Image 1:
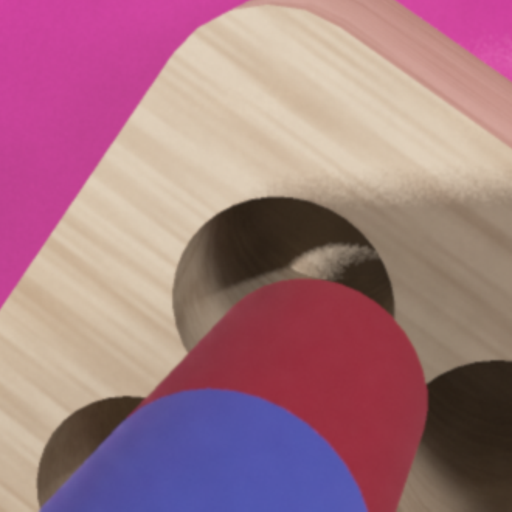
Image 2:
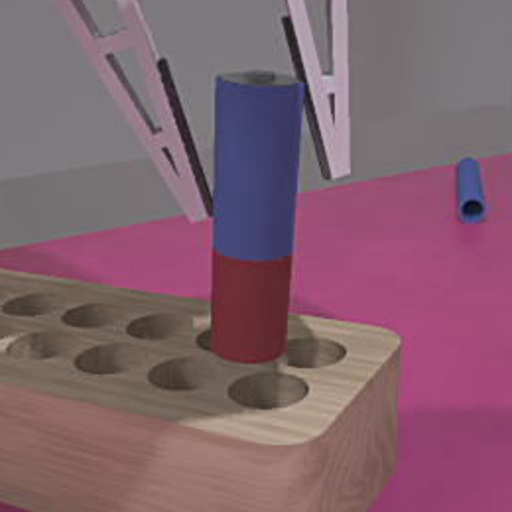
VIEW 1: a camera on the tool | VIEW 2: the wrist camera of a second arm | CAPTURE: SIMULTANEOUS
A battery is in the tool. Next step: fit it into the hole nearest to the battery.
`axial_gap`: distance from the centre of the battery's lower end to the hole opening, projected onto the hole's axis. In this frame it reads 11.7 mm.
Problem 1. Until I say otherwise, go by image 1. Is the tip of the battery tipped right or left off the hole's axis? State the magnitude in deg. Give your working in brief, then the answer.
Tip at (313, 388)
20 mm back along its center line: (258, 479)
If it were straight, that would be at (279, 491)
The difference has a component of 24.4 px left
At about 13.24 px/mm, that's 24.4 / 13.24 = 1.8 mm
Its tail end leans asin(1.8 / 20) = 5° that way, so its tip points right
Final answer: right, 5°
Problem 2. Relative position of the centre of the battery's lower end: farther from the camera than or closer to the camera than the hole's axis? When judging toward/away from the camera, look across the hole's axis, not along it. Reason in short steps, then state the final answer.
Image 1: tip at (313, 388), hole at (281, 305)
Image 2: tip at (248, 347), hole at (268, 389)
Let g be the gap along the axis, d the offset away from image 1's camera, and s the offset to the right in image 1
s ≈ 5.7 mm
In image 1 it looks 5.5 mm out along the axis: 0.36 g + 0.93 d - 0.06 s = 5.5
In image 2 it looks 11.8 mm out along the axis: 0.89 g + 0.44 d + 0.11 s = 11.8
Solving: g = 11.7 mm, d = 1.8 mm
Final answer: farther
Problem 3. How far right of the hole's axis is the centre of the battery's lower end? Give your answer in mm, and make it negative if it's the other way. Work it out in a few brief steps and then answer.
Tip at (313, 388), hole at (281, 305)
Gap along the axis ≈ 11.7 mm
Pushed straight in, it lands at (328, 342)
Its miss has a component of 56.9 px right
Scale that way ≈ 9.98 px/mm
Offset = 56.9 / 9.98 = 5.7 mm
Final answer: +5.7
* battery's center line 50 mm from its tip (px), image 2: (256, 164)
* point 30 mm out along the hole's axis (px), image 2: (264, 288)
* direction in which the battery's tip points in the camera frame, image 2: [-0.05, 0.86, 0.50]
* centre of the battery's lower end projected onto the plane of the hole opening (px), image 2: (250, 385)
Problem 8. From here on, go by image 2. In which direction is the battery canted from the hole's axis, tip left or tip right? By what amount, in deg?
left, 5°
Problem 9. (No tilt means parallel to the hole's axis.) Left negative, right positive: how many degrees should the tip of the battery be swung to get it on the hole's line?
5°
